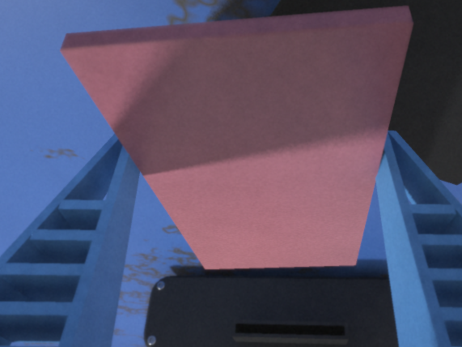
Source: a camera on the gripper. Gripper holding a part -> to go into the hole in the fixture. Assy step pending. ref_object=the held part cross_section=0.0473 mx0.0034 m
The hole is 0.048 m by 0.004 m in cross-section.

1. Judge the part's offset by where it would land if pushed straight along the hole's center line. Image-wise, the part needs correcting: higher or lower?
Lower
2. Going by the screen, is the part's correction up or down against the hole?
The correction is down on the screen.
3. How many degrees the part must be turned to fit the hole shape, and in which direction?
2° clockwise
